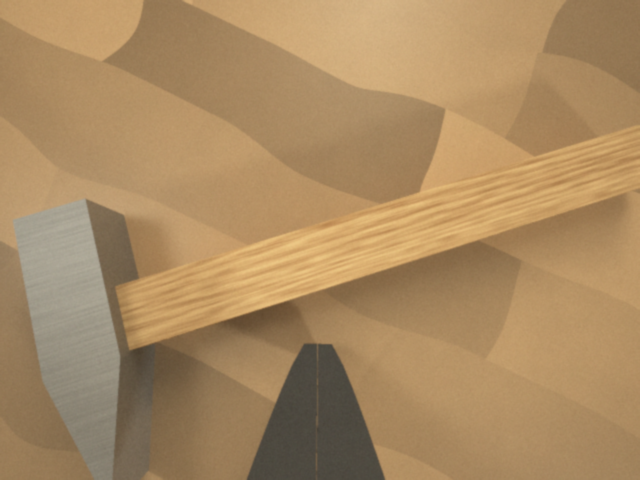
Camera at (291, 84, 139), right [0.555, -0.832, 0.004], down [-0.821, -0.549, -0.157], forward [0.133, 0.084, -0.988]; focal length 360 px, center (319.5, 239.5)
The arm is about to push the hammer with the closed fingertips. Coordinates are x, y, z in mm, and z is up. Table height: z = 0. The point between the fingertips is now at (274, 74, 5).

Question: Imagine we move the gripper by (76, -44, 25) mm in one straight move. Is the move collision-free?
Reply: Yes

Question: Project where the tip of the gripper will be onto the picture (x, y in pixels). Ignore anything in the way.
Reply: (574, 233)

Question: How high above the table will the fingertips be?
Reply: 30 mm

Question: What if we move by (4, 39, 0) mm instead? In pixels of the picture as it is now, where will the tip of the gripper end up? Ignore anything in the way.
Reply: (235, 283)

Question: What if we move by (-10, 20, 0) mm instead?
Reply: (256, 343)
